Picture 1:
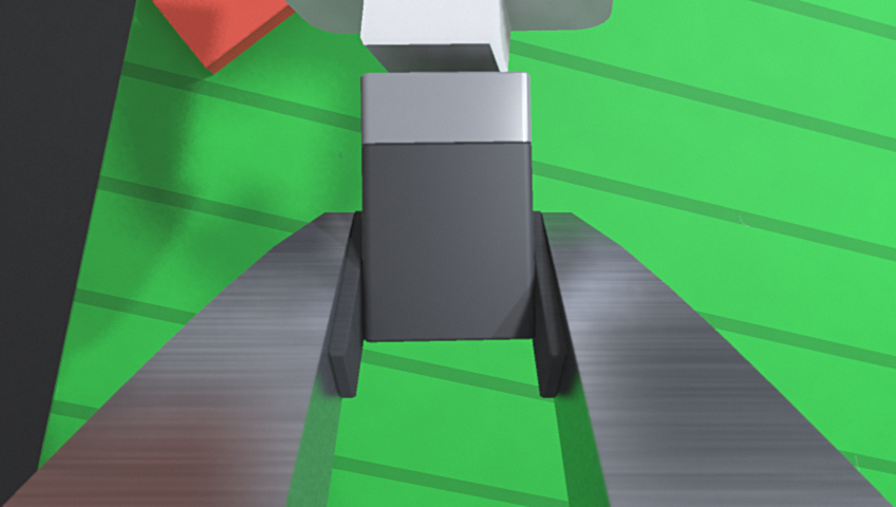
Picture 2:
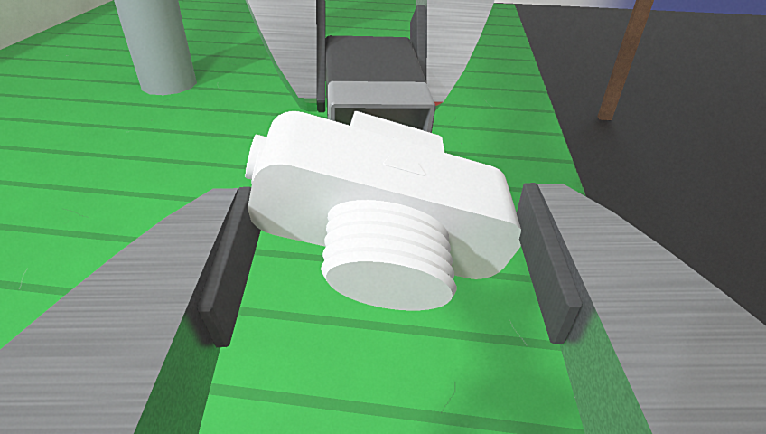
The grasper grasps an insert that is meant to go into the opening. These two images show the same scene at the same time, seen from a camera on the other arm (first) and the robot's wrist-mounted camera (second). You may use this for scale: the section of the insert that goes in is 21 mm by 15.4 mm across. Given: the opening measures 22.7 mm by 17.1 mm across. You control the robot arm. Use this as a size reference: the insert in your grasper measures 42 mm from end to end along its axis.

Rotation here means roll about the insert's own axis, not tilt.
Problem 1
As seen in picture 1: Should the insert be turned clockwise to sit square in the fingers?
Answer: Yes

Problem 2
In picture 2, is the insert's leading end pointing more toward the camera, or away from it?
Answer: Away

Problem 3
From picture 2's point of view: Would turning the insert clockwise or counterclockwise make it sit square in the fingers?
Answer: Counterclockwise
